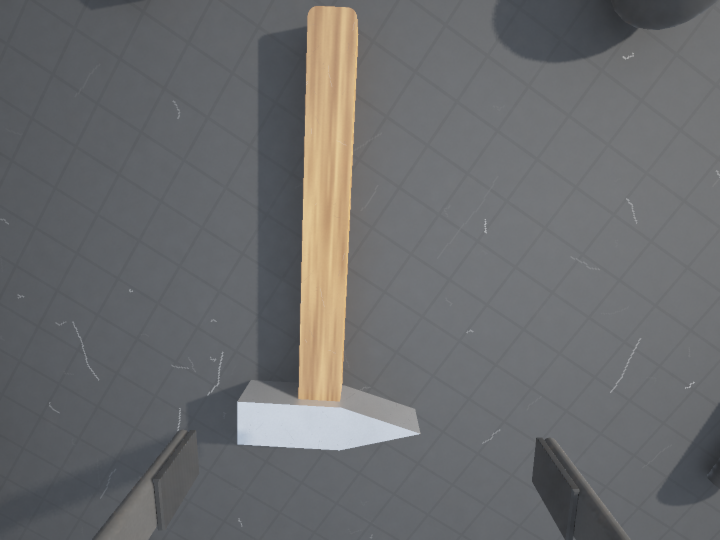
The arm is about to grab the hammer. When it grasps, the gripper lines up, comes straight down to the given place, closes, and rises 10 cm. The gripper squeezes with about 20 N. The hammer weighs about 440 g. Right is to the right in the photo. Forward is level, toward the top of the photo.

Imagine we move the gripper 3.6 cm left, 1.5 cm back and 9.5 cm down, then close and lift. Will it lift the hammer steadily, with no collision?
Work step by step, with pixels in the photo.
Open fingertips: [206, 368] and [398, 372]
Their height above the table: 1.0 cm
Way in: clear.
The fingers overlap it by 0.9 cm from their tips.
Width at the pads: 2.3 cm
Once gripped, the pads press on it head-on.
Weight: about 440 g
Center of mass: [315, 393], 1.3 cm horizontally from the middle of where it's gripped
The pads can hold that.
Answer: Yes
